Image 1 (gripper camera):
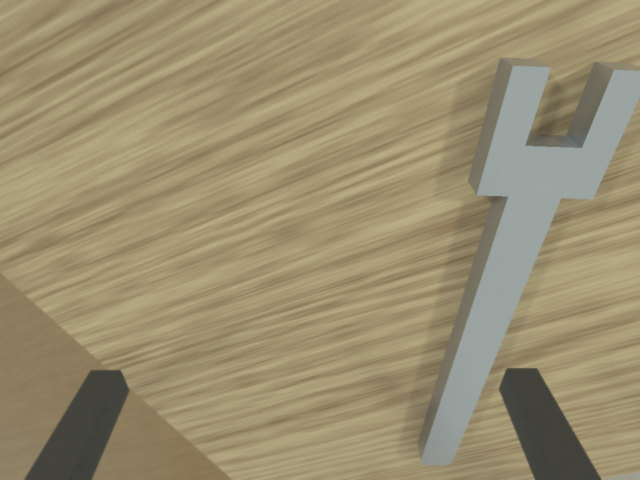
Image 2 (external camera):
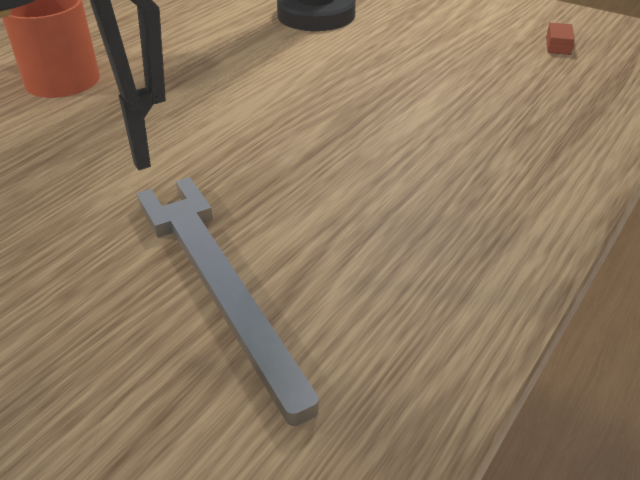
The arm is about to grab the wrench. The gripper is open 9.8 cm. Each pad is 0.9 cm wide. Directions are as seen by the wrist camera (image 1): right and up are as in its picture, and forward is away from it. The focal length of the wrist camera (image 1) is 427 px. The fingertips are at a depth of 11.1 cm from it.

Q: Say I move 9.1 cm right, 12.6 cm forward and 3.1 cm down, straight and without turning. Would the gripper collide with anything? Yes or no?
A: Yes
